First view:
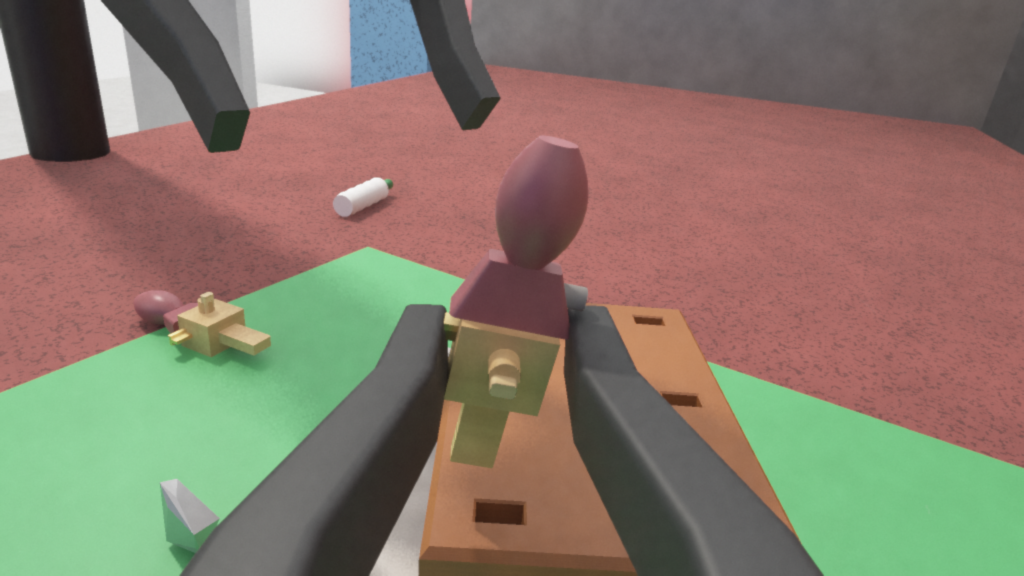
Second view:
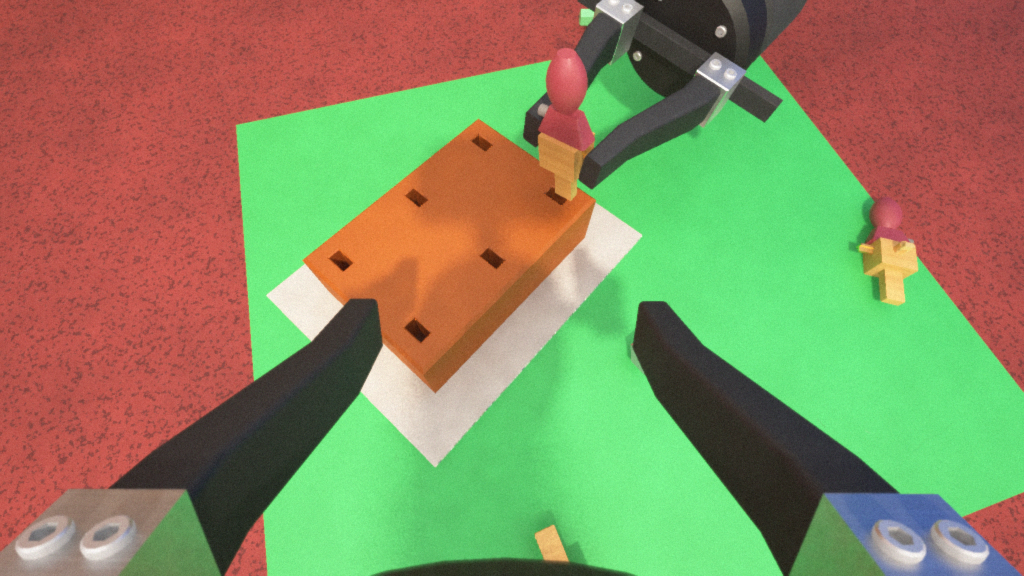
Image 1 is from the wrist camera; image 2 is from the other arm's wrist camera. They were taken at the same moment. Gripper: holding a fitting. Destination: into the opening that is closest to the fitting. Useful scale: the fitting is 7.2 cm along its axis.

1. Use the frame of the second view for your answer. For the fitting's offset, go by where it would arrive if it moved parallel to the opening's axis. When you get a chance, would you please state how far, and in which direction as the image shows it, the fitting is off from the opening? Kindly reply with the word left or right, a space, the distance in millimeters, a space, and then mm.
right 4 mm

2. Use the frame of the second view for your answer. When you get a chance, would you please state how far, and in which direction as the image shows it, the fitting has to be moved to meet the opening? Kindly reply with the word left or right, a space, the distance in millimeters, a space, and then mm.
left 4 mm

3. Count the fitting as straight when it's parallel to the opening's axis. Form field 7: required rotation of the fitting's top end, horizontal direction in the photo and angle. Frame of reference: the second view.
Right, 7°

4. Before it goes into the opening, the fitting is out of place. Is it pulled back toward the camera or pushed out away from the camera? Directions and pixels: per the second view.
Pulled back

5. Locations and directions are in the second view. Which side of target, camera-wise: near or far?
Near.

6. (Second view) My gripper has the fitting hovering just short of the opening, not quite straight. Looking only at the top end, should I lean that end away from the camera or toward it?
Toward the camera.

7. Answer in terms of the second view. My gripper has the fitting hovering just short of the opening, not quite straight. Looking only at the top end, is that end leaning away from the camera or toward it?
Away from the camera.

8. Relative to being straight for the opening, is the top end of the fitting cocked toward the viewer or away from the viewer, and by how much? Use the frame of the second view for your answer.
Away from the viewer, 5°
